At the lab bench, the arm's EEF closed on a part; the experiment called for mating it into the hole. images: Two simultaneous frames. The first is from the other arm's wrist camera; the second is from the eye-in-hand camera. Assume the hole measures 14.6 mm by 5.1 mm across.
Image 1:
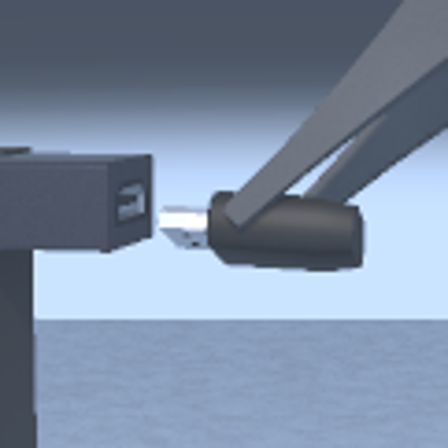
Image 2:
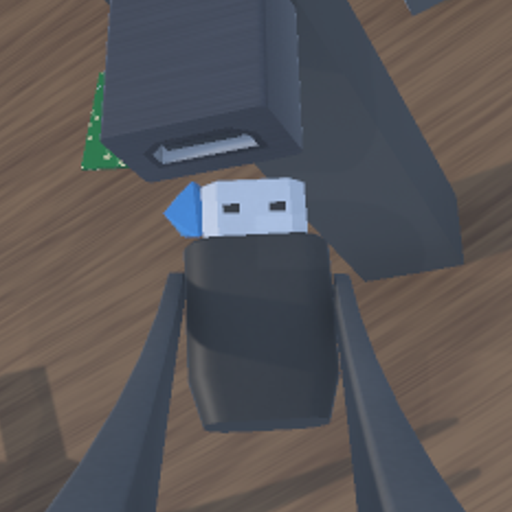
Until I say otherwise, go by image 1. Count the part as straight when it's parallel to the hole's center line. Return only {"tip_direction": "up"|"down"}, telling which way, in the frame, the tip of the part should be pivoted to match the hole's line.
{"tip_direction": "down"}
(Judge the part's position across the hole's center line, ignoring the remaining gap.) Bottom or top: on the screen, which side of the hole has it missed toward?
bottom
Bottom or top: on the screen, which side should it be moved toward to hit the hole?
top
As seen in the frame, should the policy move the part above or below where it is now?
Above
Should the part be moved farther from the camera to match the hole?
No
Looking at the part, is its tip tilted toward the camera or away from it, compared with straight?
toward
